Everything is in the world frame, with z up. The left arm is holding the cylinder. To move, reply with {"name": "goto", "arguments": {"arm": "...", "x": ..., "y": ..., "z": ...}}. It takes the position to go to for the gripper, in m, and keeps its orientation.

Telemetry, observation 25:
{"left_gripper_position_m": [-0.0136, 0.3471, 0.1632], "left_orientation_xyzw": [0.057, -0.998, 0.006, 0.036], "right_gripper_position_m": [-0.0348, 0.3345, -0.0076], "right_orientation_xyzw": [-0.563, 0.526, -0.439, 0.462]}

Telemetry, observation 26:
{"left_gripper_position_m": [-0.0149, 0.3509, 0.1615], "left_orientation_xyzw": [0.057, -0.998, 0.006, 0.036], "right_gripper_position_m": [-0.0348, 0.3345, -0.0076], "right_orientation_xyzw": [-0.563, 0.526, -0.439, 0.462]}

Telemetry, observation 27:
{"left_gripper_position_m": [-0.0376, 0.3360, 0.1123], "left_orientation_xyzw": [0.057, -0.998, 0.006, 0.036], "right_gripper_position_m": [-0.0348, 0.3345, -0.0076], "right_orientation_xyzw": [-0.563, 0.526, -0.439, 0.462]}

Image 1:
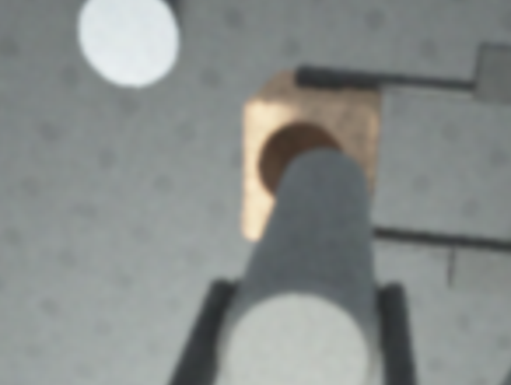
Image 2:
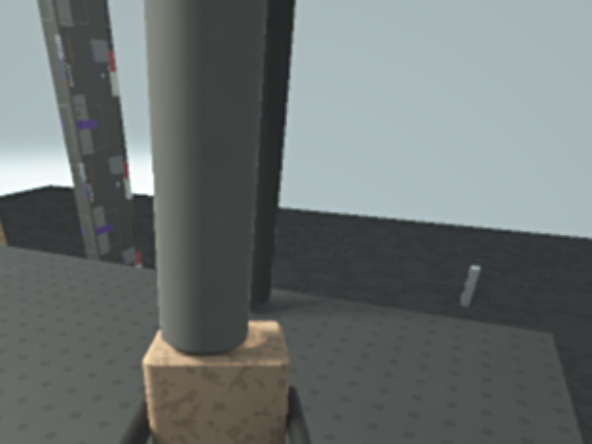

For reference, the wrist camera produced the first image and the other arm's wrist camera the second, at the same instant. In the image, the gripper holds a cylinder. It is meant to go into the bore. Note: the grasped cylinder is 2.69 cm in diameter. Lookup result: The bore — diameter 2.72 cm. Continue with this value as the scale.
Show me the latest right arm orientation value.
[-0.563, 0.526, -0.439, 0.462]
